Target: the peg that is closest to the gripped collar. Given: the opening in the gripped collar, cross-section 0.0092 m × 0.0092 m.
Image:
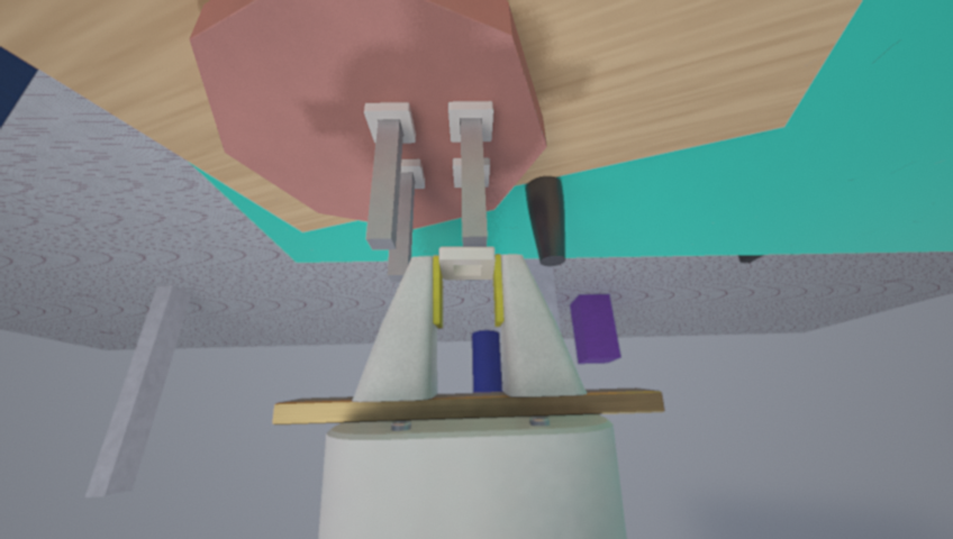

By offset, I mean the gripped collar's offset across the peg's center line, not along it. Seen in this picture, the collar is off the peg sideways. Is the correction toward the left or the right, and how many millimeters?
Toward the right, 3 mm
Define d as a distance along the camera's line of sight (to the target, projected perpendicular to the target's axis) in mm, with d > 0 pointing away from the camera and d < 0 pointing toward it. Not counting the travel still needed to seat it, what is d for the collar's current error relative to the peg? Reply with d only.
-2
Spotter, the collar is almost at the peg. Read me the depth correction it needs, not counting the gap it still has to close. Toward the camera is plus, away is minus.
-2 mm
